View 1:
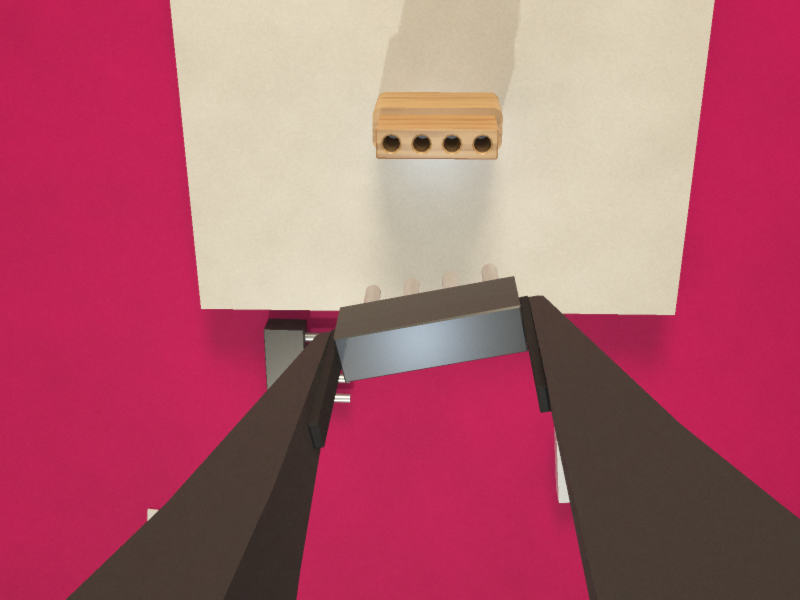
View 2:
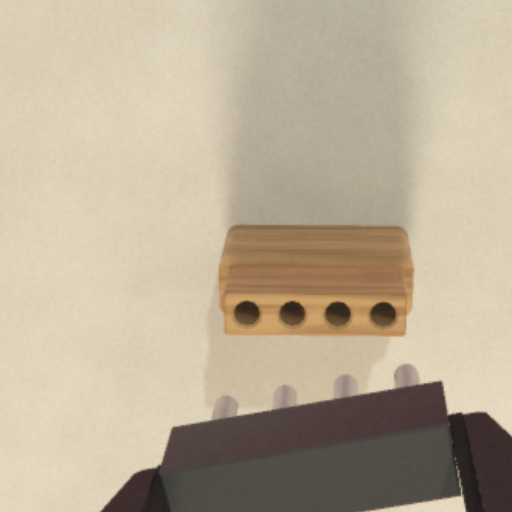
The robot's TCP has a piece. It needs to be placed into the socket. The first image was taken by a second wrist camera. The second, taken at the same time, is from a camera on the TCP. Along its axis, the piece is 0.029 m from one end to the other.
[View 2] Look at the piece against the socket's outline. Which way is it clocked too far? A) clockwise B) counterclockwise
B
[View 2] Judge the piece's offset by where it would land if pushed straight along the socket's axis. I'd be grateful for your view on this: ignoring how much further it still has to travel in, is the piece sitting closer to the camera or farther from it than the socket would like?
closer
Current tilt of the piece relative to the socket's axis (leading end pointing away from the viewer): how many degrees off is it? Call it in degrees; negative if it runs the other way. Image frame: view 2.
0
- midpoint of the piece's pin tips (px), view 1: [430, 281]
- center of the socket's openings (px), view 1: [436, 144]
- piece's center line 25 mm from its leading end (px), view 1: [430, 335]
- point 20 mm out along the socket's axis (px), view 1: [436, 165]
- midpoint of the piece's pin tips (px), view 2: [315, 390]
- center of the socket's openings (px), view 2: [314, 314]
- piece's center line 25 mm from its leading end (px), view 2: [310, 470]
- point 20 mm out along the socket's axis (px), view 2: [313, 353]
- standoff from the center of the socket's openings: 65.7 mm
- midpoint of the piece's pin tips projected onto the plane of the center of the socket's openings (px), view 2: [319, 251]
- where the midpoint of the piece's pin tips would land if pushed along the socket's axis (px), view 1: [433, 186]
